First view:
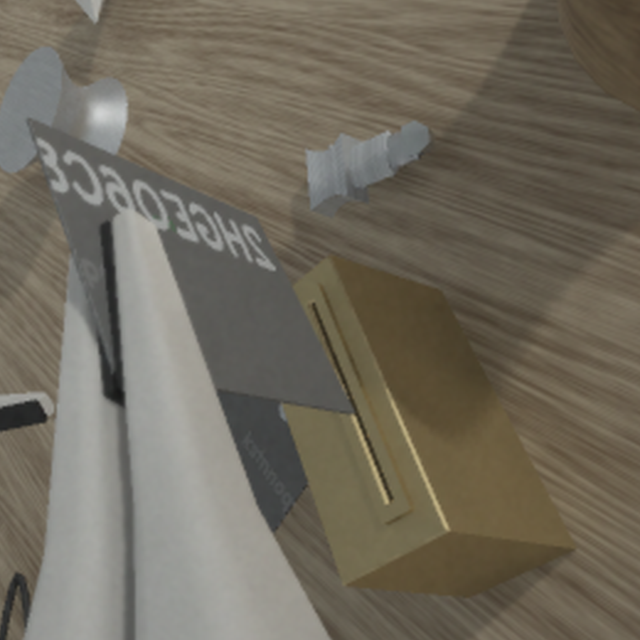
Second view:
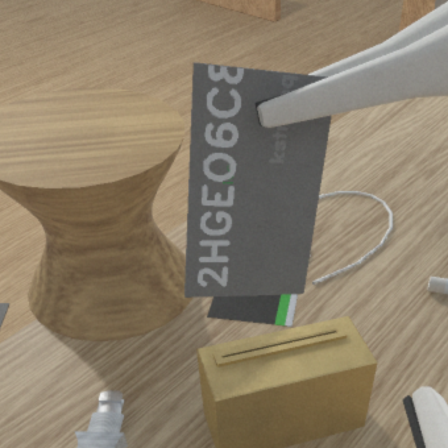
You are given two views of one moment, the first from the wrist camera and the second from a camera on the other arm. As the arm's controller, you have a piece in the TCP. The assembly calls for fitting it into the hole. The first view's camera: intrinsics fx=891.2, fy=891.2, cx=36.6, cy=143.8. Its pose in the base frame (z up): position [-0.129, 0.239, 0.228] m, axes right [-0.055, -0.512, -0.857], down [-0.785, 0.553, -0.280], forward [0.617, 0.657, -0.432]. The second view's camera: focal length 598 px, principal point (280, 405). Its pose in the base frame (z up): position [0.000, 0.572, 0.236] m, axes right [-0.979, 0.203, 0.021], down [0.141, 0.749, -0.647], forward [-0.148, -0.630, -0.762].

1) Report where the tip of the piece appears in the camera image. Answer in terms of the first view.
(301, 309)
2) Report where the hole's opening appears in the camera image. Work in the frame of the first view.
(346, 393)
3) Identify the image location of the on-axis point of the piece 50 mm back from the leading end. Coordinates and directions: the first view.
(182, 270)
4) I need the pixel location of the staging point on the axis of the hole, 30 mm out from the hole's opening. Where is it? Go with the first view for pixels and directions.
(256, 372)
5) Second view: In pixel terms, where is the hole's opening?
(281, 342)
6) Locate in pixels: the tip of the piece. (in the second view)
(246, 295)
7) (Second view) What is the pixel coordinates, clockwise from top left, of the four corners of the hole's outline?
(225, 354), (334, 330), (335, 331), (225, 356)
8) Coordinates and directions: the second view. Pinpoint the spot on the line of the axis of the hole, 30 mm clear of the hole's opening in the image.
(282, 290)
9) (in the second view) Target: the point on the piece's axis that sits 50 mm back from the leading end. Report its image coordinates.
(258, 175)
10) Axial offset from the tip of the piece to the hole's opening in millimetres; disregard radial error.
20.9 mm
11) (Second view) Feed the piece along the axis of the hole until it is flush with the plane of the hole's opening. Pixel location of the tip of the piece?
(247, 331)
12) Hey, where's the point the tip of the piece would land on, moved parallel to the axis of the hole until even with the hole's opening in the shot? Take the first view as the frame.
(362, 325)
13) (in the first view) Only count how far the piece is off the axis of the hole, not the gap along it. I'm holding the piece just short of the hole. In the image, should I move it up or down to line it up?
down
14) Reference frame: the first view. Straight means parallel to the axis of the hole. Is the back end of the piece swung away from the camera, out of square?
No
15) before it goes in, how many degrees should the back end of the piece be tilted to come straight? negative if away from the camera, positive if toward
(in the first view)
-17°
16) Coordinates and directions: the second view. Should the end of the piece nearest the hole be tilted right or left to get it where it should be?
right
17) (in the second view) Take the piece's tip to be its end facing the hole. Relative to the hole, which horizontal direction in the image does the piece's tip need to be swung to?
Right
